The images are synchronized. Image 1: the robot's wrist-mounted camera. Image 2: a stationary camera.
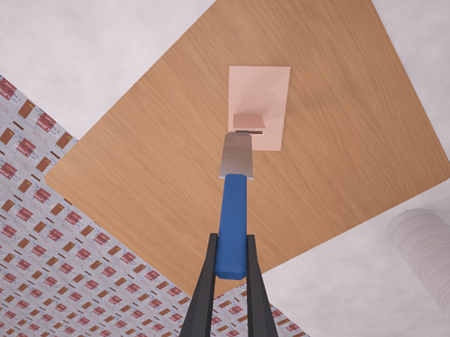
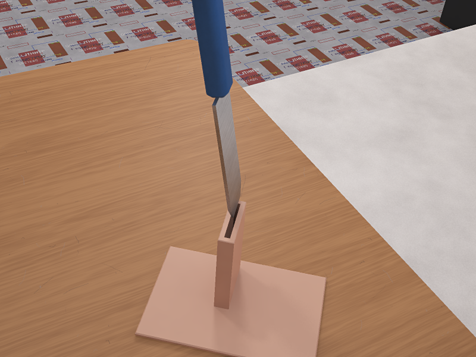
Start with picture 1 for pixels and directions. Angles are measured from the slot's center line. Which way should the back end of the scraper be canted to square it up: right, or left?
It should be canted right.
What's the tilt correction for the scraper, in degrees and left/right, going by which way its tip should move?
2° left
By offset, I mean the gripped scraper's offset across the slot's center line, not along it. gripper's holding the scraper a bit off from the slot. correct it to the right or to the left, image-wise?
to the right
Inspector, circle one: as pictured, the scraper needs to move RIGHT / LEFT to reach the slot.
Right
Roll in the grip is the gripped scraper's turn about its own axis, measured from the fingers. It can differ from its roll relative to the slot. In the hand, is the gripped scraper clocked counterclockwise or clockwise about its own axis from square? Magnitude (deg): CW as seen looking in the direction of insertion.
0°
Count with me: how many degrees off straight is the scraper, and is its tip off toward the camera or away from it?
10 degrees, toward the camera.
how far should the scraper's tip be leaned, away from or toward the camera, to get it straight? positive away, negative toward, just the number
+10°
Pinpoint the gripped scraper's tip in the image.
(238,132)
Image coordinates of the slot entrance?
(249,132)
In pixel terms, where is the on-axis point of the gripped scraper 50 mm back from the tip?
(236,161)
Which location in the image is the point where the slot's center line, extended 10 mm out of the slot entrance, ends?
(249,135)
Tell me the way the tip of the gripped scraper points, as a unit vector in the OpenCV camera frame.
[0.07, -0.59, 0.80]
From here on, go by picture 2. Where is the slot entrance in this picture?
(232,220)
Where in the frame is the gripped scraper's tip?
(236,206)
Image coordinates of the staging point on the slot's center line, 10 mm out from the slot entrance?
(233,206)
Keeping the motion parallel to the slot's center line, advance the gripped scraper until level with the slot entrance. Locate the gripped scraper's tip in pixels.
(236,206)
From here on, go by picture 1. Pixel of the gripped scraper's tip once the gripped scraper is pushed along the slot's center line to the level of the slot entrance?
(238,132)
